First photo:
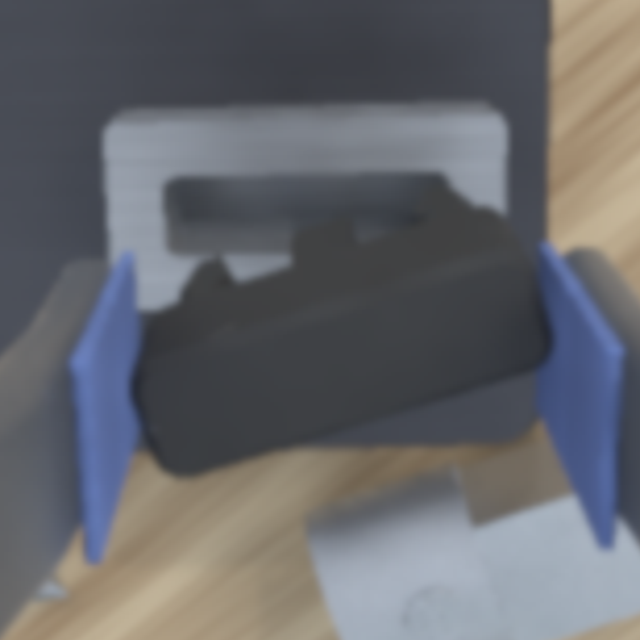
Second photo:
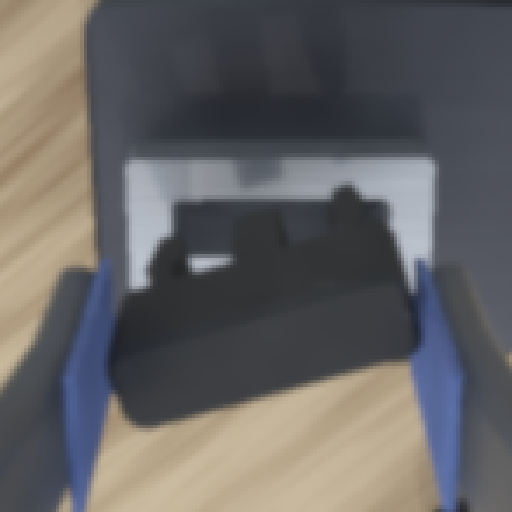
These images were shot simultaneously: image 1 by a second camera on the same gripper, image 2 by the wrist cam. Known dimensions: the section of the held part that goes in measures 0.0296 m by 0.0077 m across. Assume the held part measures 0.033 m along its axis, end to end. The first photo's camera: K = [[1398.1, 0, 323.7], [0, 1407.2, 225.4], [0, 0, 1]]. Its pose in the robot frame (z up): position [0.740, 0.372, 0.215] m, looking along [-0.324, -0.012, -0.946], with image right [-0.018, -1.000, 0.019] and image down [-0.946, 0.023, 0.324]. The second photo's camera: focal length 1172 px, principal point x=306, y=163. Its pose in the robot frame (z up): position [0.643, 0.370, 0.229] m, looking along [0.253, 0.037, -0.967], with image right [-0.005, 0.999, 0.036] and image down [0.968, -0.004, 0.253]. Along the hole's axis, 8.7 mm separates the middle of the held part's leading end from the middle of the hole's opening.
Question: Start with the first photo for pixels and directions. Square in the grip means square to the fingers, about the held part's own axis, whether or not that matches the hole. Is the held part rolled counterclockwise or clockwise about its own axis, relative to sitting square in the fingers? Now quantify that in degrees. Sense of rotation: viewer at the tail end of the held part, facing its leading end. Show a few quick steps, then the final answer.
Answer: Across its leading end, its midline runs from x=207, y=297 to x=457, y=217
Square in the fingers, that would run from x=199, y=260 to x=463, y=254
So it's rolled about 17° counterclockwise
So: Counterclockwise, 17 degrees

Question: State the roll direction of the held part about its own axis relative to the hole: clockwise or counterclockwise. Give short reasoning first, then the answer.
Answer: Across its leading end, its midline runs from x=207, y=297 to x=457, y=217
Matched to the hole, that would run from x=199, y=260 to x=463, y=254
So it's rolled about 17° counterclockwise
So: Counterclockwise

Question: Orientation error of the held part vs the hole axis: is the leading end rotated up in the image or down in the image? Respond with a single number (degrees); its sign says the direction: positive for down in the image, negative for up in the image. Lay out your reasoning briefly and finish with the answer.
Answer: Leading end at x=331, y=257
30 mm back along its center line: x=340, y=358
If it were straight, that would be at x=340, y=358
The difference has a component of 0.0 px up in the image
At about 11.85 px/mm, that's 0.0 / 11.85 = 0.0 mm
Its tail end leans asin(0.0 / 30) = 0° that way
So: 0

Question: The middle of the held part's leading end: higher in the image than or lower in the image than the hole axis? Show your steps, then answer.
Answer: Leading end at x=331, y=257, hole at x=307, y=214
Gap along the axis ≈ 8.7 mm
Pushed straight in, it lands at x=330, y=235
Its miss has a component of 21.9 px down in the image
Scale that way ≈ 9.12 px/mm
Offset = 21.9 / 9.12 = 2.4 mm
So: Lower

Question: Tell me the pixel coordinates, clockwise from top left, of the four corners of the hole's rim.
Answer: x=161, y=177, x=450, y=170, x=450, y=250, x=165, y=257

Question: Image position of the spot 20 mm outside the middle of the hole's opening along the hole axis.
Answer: x=308, y=265

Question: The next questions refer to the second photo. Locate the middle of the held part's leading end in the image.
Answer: x=264, y=236

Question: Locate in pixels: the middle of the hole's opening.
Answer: x=281, y=228

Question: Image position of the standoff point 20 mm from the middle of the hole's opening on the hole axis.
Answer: x=283, y=290

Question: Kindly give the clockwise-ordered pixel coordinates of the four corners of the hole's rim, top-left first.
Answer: x=169, y=199, x=391, y=198, x=389, y=256, x=171, y=257

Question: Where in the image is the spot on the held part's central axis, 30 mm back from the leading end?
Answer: x=264, y=344

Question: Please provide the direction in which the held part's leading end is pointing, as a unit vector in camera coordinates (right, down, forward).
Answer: [-0.04, -0.33, 0.94]

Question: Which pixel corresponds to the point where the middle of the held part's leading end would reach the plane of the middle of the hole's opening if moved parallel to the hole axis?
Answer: x=263, y=211

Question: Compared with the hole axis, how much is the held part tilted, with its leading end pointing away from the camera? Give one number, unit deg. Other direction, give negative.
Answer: 0
